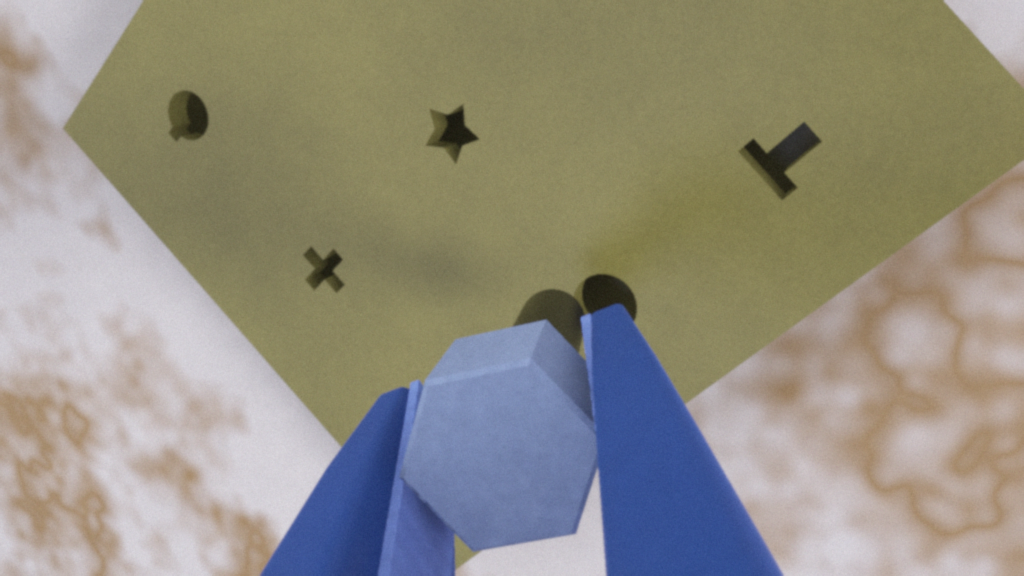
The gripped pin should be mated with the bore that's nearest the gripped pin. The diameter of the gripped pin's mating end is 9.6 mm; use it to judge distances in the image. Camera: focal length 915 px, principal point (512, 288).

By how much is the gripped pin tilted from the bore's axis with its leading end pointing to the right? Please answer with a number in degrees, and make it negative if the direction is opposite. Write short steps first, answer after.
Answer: Leading end at (553, 319)
50 mm back along its center line: (505, 445)
If it were straight, that would be at (388, 483)
The difference has a component of 112.6 px to the right
At about 9.59 px/mm, that's 112.6 / 9.59 = 11.7 mm
Its back end leans asin(11.7 / 50) = 14° that way, so its leading end points to the left
So: -14
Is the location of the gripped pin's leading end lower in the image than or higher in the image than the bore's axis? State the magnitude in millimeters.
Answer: Higher, 1.8 mm
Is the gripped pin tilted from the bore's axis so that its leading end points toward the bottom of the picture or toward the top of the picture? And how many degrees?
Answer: Down, 6°
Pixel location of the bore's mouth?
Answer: (604, 305)
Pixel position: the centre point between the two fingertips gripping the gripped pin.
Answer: (518, 384)
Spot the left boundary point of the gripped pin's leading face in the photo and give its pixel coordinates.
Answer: (527, 317)
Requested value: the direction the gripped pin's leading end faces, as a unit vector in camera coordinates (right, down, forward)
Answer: [0.13, -0.20, 0.97]
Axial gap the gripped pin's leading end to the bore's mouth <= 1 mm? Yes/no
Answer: No
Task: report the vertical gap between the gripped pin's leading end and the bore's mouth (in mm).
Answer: 13.6 mm
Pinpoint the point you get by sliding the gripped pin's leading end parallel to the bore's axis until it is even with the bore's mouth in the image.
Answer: (580, 292)
